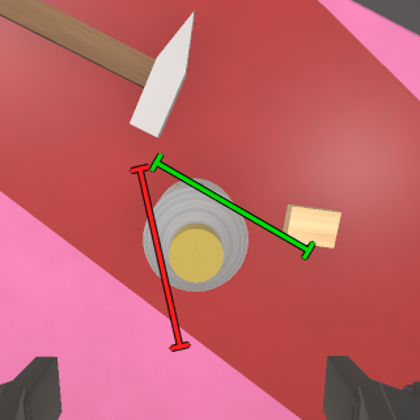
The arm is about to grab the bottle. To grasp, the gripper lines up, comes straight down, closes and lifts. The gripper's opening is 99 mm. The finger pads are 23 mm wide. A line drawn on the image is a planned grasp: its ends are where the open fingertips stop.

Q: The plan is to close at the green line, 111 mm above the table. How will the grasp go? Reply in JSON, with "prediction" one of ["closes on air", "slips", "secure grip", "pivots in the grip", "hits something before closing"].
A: {"prediction": "slips"}
